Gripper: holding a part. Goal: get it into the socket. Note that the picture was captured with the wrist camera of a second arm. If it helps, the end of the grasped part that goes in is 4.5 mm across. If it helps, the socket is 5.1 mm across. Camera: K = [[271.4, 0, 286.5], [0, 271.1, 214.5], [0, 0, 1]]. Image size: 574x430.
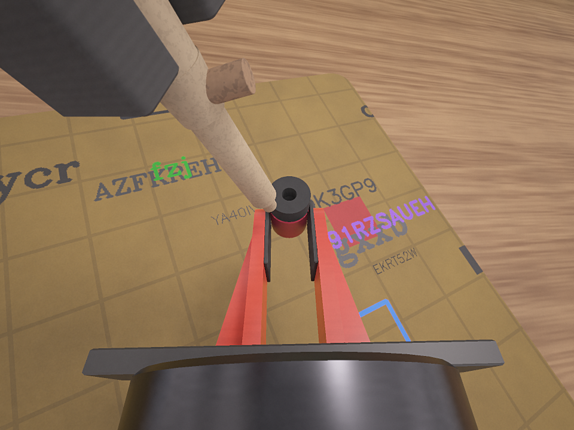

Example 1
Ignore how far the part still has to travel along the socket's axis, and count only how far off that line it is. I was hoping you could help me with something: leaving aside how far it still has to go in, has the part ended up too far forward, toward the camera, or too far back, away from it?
forward
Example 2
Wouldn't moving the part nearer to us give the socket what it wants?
No
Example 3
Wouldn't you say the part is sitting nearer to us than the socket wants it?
Yes
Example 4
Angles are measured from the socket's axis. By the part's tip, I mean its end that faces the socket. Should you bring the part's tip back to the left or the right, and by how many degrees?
The left, 16°
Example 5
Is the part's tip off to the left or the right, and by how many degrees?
The right, 16°
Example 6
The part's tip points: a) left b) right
b
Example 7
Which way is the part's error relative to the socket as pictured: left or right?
Left
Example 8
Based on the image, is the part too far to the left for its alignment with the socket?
Yes
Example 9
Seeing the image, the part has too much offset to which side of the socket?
The left
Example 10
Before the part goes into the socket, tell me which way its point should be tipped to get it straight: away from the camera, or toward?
Away
